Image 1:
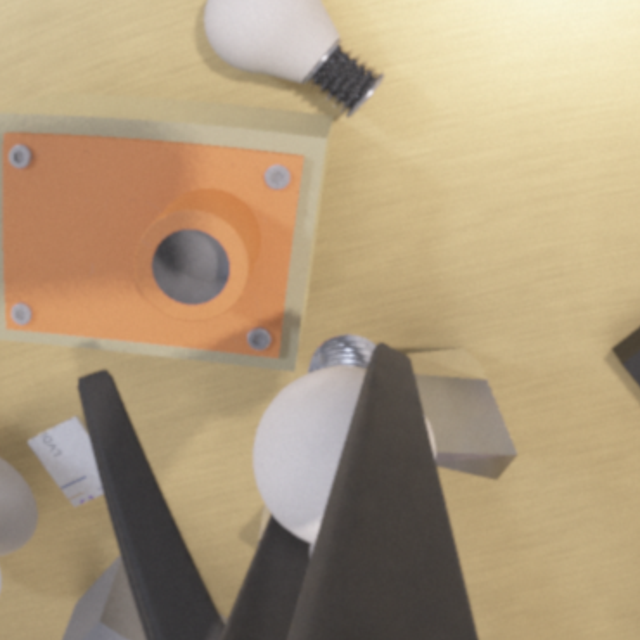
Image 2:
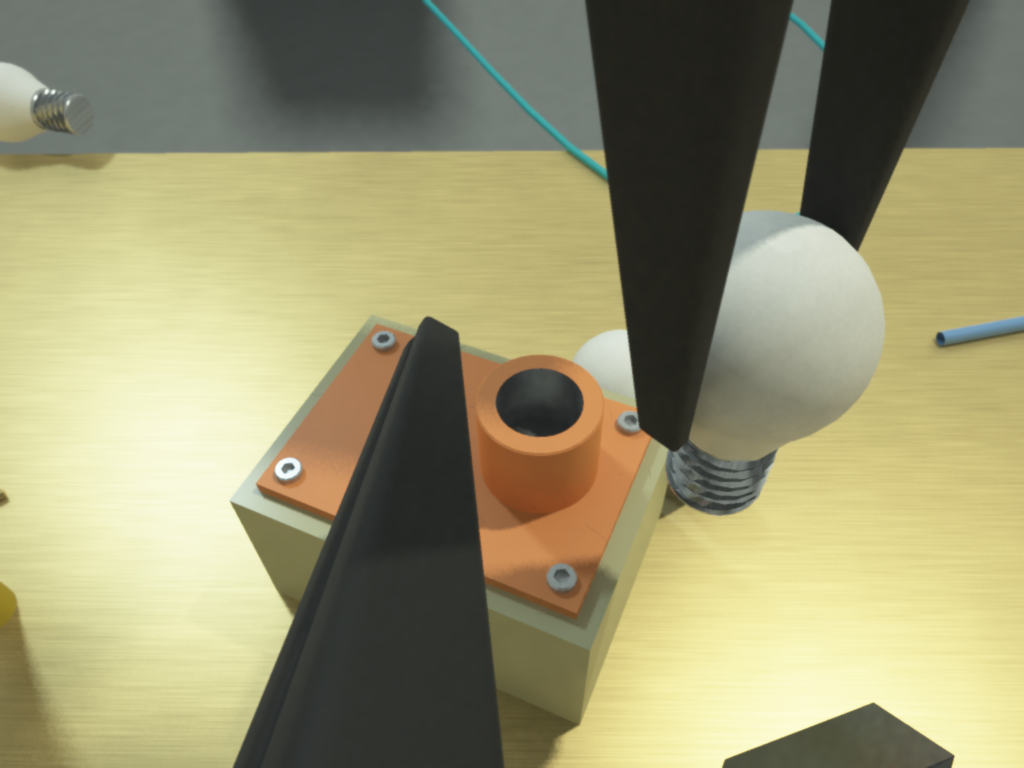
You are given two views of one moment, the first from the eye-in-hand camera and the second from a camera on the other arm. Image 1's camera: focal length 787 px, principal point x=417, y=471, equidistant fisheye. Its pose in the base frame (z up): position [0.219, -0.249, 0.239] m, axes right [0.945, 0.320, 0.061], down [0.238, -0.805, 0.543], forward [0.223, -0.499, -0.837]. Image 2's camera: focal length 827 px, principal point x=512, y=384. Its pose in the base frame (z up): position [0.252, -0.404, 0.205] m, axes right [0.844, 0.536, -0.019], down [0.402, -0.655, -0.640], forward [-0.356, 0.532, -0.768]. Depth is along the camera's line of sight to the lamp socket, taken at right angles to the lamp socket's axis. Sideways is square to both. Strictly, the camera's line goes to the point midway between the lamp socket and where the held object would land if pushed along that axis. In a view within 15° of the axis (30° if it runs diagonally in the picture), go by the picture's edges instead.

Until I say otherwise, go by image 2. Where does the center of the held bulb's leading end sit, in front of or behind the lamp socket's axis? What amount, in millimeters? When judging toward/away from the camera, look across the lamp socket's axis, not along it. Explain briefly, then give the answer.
Image 2: leading end at x=713, y=476, lamp socket at x=539, y=401
Image 1: leading end at x=347, y=367, lamp socket at x=190, y=267
Let g be the gap along the axis, d the offset away from image 2's camera, and s the offset to the right in image 2
s ≈ 33.9 mm
In image 2 it looks -12.5 mm out along the axis: 0.62 g + 0.77 d - 0.12 s = -12.5
In image 1 it looks 0.2 mm out along the axis: 0.37 g - 0.71 d - 0.6 s = 0.2
Solving: g = 13.6 mm, d = -21.9 mm
=> 21.9 mm in front
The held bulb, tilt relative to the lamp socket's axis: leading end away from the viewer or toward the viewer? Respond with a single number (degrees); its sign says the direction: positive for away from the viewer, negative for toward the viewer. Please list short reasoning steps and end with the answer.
If it were straight, the held bulb would be seen about 35° from end-on
It's seen about 35° from end-on
Its rear end leans 35 - 35 = 0°
=> 0
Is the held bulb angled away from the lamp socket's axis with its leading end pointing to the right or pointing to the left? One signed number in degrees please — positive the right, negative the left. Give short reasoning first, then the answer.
Leading end at x=713, y=476
50 mm back along its center line: x=779, y=255
If it were straight, that would be at x=779, y=255
The difference has a component of 0.0 px to the left
At about 8.19 px/mm, that's 0.0 / 8.19 = 0.0 mm
Its rear end leans asin(0.0 / 50) = 0° that way
=> 0
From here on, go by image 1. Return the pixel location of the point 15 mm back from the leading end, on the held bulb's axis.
x=346, y=400
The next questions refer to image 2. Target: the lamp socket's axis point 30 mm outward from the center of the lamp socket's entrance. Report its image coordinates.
x=540, y=297
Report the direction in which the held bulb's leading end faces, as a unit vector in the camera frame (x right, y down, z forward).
[0.02, 0.64, 0.77]
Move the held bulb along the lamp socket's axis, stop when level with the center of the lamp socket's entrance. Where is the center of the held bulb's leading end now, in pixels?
x=700, y=517
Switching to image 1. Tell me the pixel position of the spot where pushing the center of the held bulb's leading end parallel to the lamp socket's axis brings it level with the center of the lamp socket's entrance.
x=348, y=342
